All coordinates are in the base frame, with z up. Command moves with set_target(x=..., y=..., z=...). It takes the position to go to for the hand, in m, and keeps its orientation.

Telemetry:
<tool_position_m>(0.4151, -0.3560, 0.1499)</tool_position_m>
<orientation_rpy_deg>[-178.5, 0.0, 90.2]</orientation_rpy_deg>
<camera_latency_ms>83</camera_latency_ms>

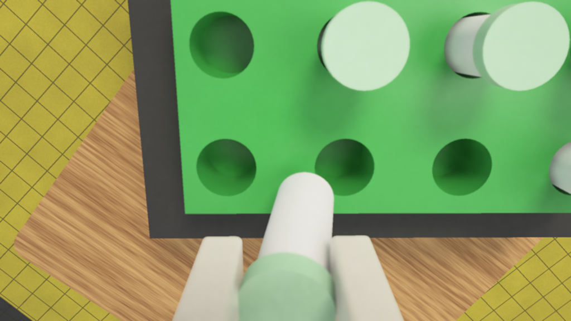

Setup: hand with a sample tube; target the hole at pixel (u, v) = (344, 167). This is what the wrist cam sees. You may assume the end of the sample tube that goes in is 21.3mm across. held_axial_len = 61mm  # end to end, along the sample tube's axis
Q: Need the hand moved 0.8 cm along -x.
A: set_target(x=0.4071, y=-0.3560, z=0.1499)
